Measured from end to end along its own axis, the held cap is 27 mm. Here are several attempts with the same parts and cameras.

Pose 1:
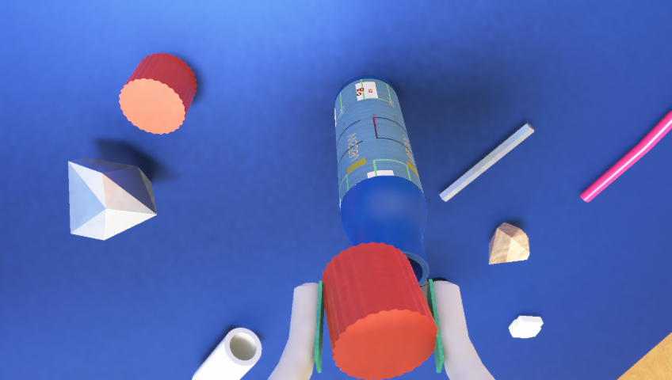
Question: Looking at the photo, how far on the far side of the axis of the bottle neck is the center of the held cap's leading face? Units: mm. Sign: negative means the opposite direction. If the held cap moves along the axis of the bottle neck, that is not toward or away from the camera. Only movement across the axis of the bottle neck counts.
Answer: -8.9

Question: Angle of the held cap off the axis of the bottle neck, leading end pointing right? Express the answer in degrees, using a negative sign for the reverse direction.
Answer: -7.8
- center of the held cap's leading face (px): (366, 277)

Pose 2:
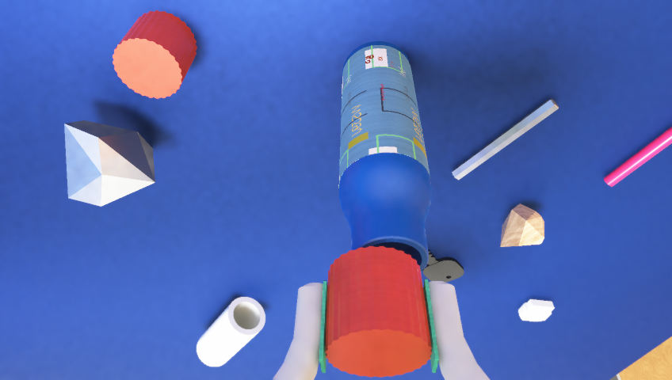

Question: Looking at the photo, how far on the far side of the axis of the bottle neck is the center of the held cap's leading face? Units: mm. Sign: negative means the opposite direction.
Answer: 2.5

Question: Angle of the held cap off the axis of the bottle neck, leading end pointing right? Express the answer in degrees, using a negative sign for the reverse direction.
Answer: -0.7
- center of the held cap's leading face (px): (374, 274)

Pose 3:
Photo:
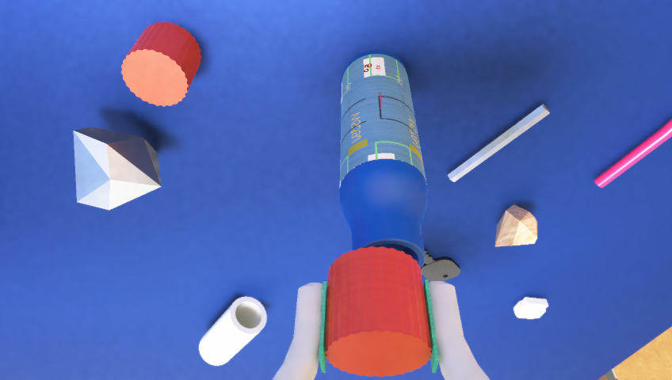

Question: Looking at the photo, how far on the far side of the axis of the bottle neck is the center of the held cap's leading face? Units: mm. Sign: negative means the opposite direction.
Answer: -5.0

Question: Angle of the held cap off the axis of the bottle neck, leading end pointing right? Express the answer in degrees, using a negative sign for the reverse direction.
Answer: 0.0
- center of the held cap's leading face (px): (374, 274)

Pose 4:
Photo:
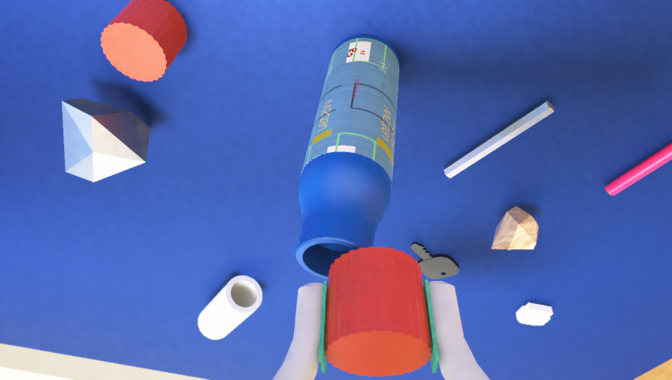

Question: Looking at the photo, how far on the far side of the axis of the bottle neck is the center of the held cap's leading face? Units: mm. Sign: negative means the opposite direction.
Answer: 1.7

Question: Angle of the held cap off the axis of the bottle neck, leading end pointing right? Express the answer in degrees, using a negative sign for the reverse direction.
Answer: -5.8
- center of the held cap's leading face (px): (374, 274)

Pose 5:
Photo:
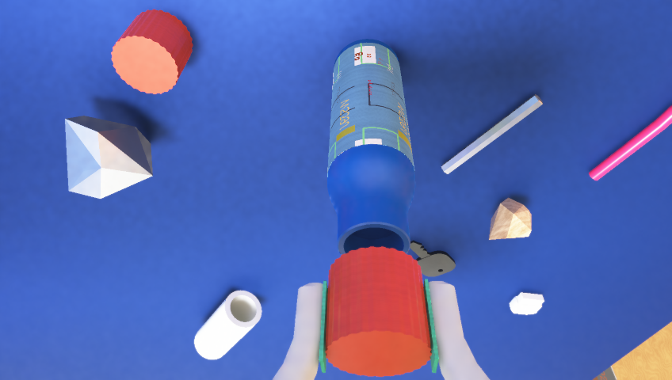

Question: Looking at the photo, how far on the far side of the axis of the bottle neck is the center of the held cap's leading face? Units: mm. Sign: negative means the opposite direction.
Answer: 0.0

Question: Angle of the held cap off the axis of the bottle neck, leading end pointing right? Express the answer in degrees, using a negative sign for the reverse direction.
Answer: 0.0
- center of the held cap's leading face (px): (374, 274)

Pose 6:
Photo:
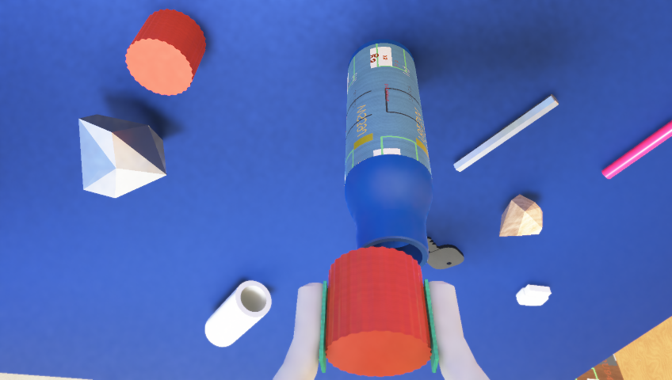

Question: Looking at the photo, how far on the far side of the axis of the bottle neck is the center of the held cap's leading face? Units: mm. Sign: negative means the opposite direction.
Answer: -5.3

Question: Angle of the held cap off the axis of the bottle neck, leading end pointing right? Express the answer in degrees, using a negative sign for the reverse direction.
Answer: -0.7
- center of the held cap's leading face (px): (374, 274)
